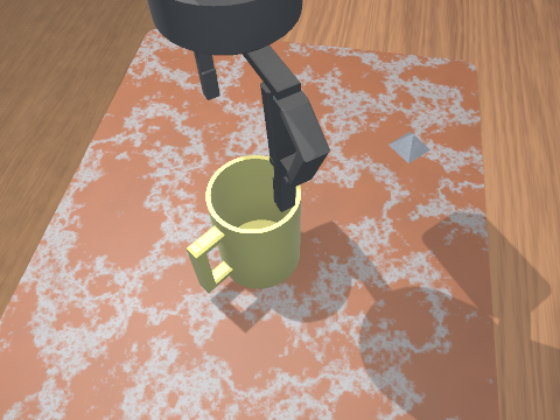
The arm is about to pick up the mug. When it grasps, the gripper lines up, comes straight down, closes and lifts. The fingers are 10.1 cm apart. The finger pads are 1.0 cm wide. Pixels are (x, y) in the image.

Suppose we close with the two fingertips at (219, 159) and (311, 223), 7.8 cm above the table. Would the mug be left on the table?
No.
